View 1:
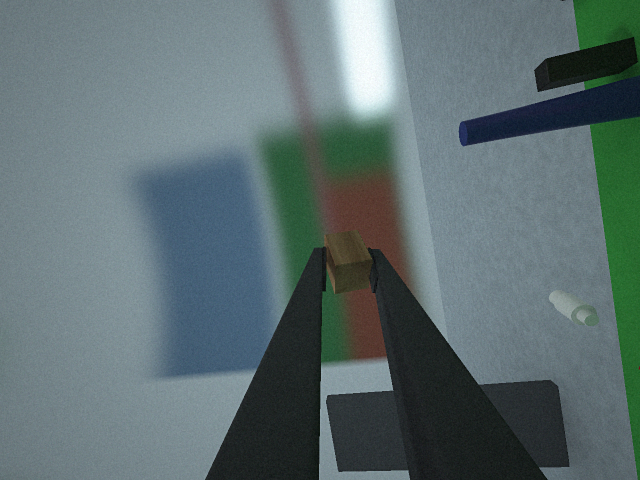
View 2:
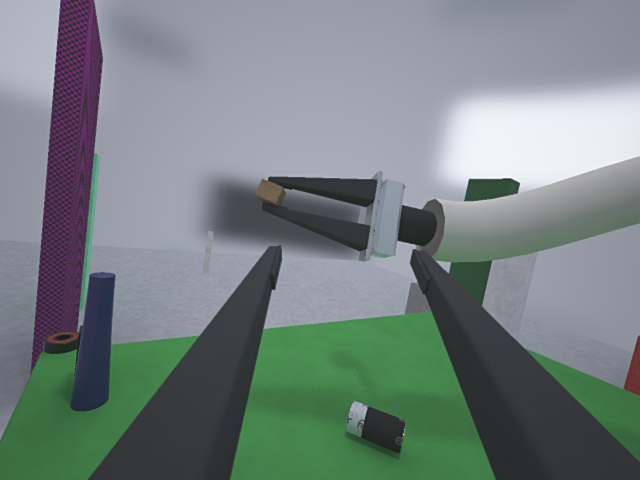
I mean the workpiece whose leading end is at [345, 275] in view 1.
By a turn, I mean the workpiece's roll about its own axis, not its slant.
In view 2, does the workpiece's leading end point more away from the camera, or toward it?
toward
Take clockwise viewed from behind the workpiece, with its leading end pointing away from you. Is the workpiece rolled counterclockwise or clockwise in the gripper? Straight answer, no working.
counterclockwise
